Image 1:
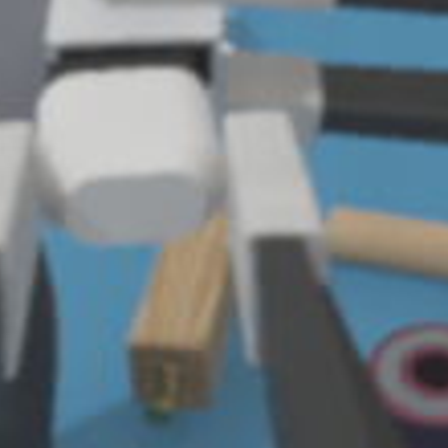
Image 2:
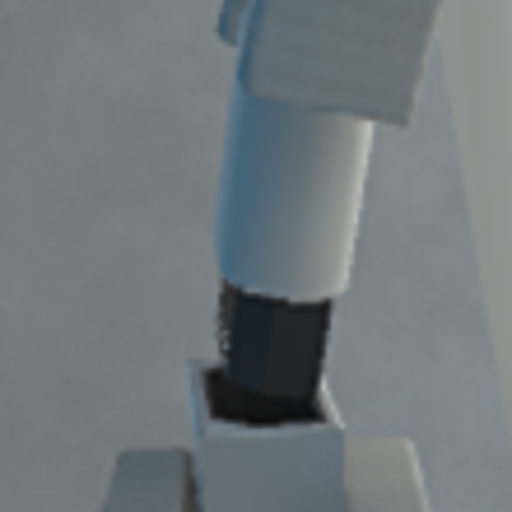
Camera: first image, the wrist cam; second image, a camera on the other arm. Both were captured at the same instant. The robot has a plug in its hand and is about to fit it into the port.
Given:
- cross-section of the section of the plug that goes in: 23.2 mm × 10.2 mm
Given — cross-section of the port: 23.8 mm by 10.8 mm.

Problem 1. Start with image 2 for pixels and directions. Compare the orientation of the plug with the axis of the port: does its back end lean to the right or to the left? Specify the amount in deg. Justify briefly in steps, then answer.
Tip at (262, 357)
20 mm back along its center line: (287, 192)
If it were straight, that would be at (255, 187)
The difference has a component of 31.5 px to the right
At about 8.91 px/mm, that's 31.5 / 8.91 = 3.5 mm
Its back end leans asin(3.5 / 20) = 10° that way, so its tip points to the left
Final answer: Right, 10 degrees
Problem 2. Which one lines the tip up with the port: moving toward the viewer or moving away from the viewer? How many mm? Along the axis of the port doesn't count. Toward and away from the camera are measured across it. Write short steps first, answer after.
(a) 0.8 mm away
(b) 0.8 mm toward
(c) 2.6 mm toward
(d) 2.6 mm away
Image 2: tip at (262, 357), port at (259, 390)
Image 1: tip at (120, 84), port at (136, 77)
Let g be the gap along the axis, d the offset away from image 2's camera, and s the offset to the right in image 2
s ≈ 0.6 mm
In image 2 it looks 3.8 mm out along the axis: 0.95 g + 0.32 d = 3.8
In image 1 it looks -2.6 mm across the axis (right is positive): -1.0 d - 0.01 s = -2.6
Solving: g = 3.1 mm, d = 2.6 mm
Final answer: c
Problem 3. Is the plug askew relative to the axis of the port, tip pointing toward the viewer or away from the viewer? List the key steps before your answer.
If it were straight, the plug would be seen about 73° from end-on
It's seen about 69° from end-on
Its back end leans 73 - 69 = 4° toward the viewer, so its tip points away from the viewer
Final answer: Away
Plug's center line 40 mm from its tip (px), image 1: (133, 196)
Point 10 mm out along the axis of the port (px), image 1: (135, 111)
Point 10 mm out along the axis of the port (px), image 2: (255, 306)
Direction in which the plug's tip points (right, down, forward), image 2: [-0.15, 0.94, 0.31]
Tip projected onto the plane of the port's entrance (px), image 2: (264, 383)
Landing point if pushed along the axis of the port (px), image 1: (121, 74)
